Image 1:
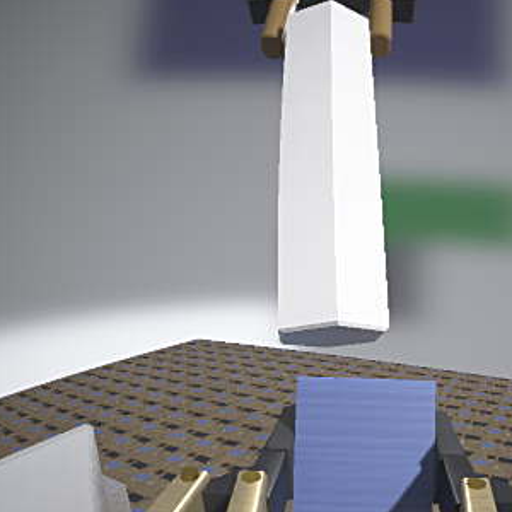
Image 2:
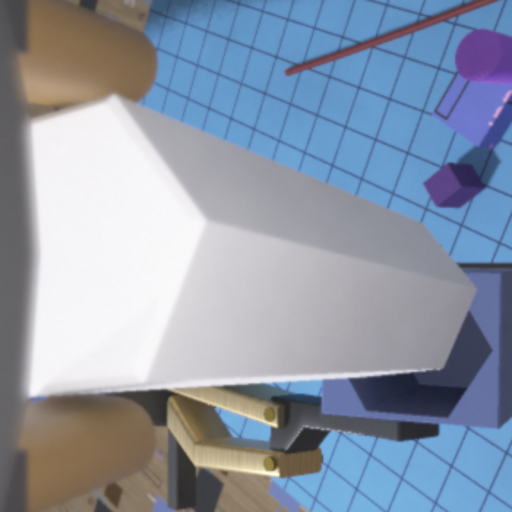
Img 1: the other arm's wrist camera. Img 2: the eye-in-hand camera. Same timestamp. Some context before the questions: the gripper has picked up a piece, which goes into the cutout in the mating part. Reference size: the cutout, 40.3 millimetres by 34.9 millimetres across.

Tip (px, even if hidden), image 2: [391, 301]
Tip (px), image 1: [331, 337]

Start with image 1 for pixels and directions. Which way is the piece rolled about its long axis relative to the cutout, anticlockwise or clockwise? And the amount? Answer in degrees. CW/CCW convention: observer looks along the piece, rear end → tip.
Anticlockwise, 10 degrees
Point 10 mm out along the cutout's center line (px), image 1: [367, 357]

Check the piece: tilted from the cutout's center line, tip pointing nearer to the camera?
No

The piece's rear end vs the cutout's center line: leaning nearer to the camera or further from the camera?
Nearer
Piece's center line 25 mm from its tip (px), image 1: [328, 265]
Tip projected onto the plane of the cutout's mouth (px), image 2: [407, 298]
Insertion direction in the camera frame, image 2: [0.53, -0.03, 0.85]
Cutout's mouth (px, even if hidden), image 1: [366, 388]
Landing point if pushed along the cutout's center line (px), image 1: [329, 386]

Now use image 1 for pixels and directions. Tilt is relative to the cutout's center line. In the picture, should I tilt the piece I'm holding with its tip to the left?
Yes

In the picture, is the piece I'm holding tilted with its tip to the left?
No
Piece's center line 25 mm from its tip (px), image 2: [358, 296]
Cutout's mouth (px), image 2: [407, 346]
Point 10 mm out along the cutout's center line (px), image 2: [397, 349]
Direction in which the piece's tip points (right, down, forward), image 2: [0.56, 0.06, 0.82]
